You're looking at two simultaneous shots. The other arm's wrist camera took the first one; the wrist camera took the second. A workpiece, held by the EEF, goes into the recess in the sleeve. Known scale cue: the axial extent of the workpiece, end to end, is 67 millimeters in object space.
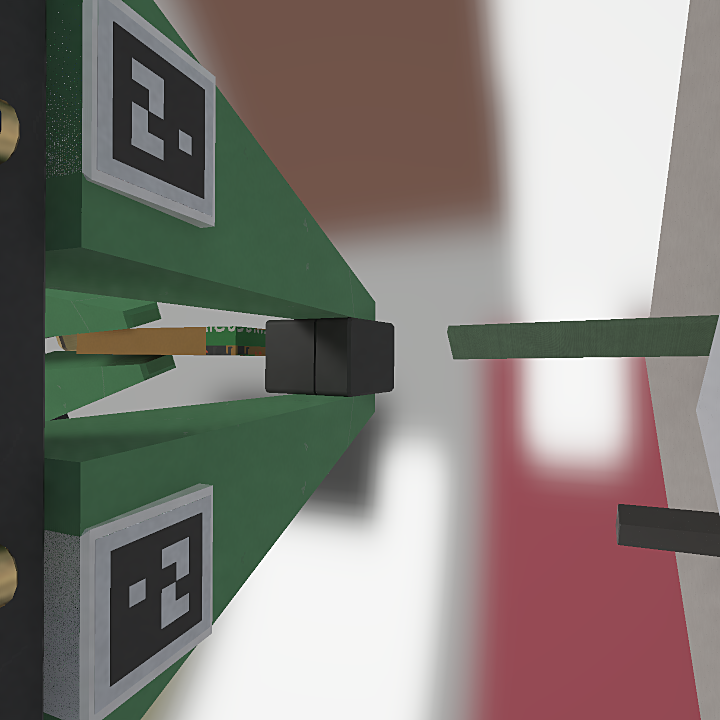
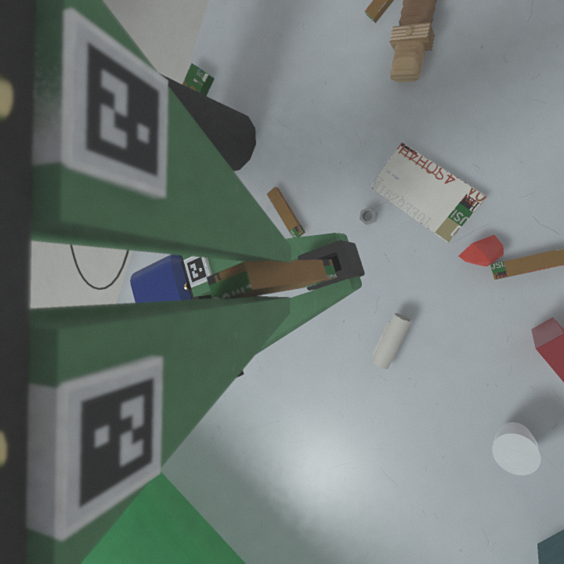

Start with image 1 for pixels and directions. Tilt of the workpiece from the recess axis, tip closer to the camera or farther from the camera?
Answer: Farther

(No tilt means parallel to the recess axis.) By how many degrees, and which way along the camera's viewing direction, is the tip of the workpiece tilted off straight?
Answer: 4° away from the camera

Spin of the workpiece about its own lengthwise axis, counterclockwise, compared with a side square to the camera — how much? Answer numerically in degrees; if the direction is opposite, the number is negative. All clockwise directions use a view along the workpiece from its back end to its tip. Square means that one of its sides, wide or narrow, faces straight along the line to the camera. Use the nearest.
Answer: 2

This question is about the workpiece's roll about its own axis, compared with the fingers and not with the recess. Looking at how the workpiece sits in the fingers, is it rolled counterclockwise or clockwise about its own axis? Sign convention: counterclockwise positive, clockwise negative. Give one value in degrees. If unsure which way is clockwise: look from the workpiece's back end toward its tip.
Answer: 19

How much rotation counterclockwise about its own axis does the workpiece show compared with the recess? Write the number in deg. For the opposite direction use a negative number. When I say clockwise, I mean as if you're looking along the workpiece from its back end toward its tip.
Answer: 0

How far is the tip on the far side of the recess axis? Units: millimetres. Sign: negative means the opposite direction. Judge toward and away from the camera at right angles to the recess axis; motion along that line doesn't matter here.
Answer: 2

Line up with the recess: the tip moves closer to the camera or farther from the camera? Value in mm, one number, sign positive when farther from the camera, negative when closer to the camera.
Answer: -2
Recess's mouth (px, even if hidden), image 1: [294, 356]
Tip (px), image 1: [252, 341]
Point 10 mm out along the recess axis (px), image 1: [265, 356]
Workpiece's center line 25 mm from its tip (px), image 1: [186, 342]
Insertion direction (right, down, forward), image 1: [0.87, 0.01, -0.49]
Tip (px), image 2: [319, 273]
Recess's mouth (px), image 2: [324, 265]
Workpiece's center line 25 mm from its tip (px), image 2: [293, 276]
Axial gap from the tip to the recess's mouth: 17 mm
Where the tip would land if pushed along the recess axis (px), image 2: [331, 272]
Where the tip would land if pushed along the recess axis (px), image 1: [299, 341]
